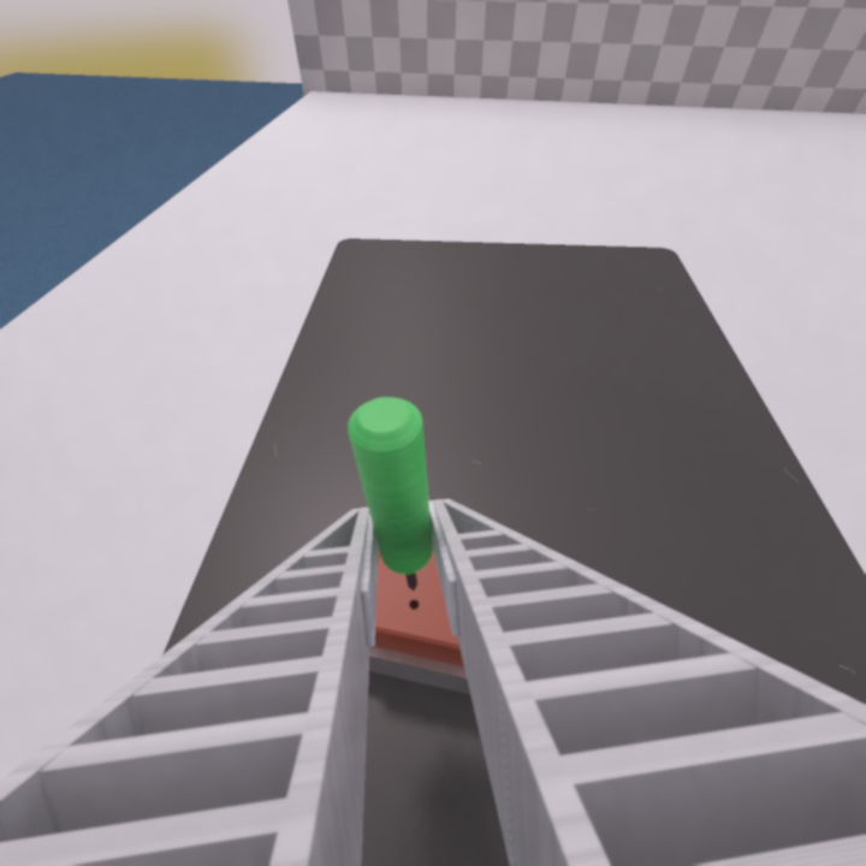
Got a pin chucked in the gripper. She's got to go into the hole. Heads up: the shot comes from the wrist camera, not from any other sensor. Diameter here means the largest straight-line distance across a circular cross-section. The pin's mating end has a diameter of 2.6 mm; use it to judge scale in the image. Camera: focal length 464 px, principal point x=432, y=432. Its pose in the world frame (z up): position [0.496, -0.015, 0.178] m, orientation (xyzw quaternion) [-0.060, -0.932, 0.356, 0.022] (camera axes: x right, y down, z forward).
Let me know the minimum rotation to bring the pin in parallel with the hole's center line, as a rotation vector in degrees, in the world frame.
[-1, -2, 0]
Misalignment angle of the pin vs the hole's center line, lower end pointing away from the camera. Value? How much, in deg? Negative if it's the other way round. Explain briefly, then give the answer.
If it were straight, the pin would be seen about 23° from end-on
It's seen about 24° from end-on
Its rear end leans 24 - 23 = 1° away from the camera, so its lower end points toward the camera
Answer: -1
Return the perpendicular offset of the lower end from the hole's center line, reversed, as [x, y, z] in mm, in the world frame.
[0.1, -3.7, 0.0]
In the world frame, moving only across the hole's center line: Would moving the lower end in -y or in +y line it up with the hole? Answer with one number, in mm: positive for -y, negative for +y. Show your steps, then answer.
Move right ≈ -0.2 mm, along [-1.00, 0.02, 0.00]
Move away from the camera ≈ 3.7 mm, along [-0.02, -1.00, 0.00]
y: -0.2 × 0.02 + 3.7 × -1.0 = -3.7 mm
Answer: 3.7
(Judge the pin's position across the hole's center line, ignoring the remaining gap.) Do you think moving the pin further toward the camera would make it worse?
Yes
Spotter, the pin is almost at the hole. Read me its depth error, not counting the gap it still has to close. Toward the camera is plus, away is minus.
+3.7 mm
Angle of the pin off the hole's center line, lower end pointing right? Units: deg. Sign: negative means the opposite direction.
2
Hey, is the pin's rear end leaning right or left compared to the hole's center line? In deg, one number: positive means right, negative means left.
-2
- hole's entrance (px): x=414, y=604
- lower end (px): x=413, y=590
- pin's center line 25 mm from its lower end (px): x=405, y=541
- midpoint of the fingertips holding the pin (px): x=402, y=523
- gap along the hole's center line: 18.4 mm
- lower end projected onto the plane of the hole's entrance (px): x=415, y=617
